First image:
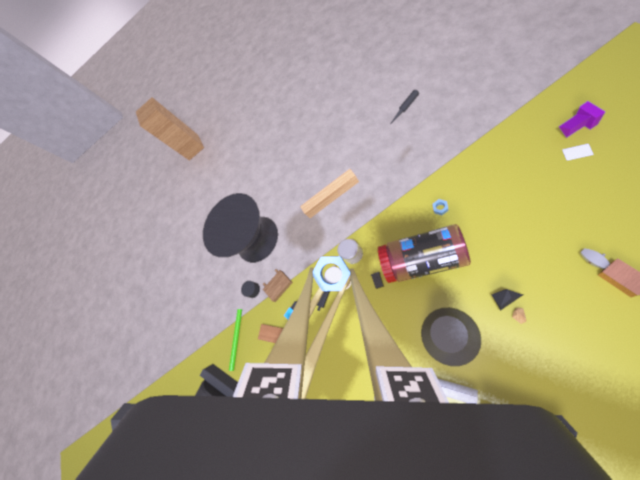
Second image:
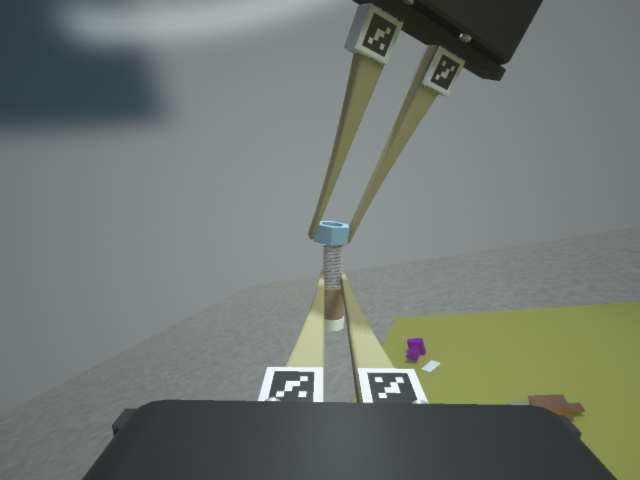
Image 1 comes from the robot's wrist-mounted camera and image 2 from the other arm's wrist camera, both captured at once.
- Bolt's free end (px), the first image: (333, 276)
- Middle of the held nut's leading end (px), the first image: (332, 272)
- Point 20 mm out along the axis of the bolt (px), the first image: (329, 274)
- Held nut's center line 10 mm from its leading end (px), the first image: (330, 273)
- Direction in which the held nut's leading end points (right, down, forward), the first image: [0.14, 0.08, 0.99]
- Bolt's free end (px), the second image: (332, 244)
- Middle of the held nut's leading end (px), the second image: (330, 241)
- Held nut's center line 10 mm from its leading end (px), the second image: (332, 224)
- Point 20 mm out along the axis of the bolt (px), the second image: (333, 209)
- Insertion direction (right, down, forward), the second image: [-0.01, 1.00, 0.08]
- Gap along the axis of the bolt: 2 mm
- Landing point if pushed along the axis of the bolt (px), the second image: (330, 243)
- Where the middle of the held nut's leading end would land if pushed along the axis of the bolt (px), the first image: (333, 272)
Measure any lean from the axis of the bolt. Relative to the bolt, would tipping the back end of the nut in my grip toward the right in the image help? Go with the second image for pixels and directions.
No
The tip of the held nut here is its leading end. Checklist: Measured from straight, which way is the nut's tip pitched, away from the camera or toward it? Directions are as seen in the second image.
The tip is pitched 6° away from the camera.
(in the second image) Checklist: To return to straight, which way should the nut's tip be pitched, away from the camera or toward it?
The tip should be pitched 6° toward the camera.
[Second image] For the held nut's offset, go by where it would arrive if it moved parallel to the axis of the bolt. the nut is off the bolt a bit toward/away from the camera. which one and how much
away, 2 mm
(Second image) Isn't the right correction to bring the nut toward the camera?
Yes
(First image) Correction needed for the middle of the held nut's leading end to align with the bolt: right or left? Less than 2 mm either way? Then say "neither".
neither
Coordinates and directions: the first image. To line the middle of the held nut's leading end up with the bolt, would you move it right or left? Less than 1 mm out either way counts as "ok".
ok
